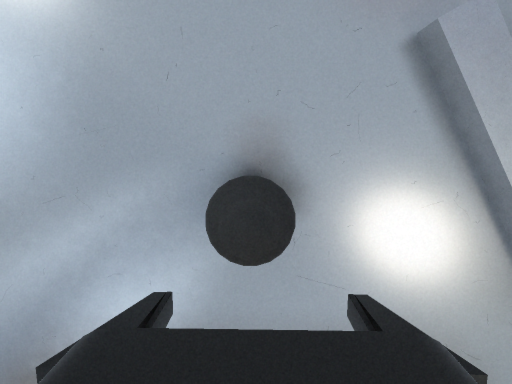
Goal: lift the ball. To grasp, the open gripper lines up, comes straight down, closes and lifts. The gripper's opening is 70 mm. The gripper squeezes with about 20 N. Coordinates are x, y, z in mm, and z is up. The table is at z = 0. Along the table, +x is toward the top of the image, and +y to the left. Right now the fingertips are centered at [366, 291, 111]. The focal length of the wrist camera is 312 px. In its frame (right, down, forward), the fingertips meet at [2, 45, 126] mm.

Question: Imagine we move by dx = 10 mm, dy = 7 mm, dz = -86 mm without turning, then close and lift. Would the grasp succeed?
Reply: Yes

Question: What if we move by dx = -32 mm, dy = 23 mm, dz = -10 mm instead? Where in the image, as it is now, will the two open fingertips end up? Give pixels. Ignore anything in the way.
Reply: [130, 358] and [285, 360]

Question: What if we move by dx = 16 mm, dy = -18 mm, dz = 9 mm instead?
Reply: [212, 273] and [405, 276]

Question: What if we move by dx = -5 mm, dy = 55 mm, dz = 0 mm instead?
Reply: [40, 313] and [211, 315]

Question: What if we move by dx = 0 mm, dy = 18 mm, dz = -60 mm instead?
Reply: [170, 251] and [288, 252]

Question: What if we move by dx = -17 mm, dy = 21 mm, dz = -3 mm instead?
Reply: [126, 336] and [292, 339]

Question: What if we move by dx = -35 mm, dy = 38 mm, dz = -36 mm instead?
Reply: [123, 329] and [254, 330]

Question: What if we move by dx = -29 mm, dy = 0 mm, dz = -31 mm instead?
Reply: [192, 325] and [328, 327]

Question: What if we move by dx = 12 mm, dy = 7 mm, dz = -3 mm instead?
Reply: [156, 270] and [329, 272]
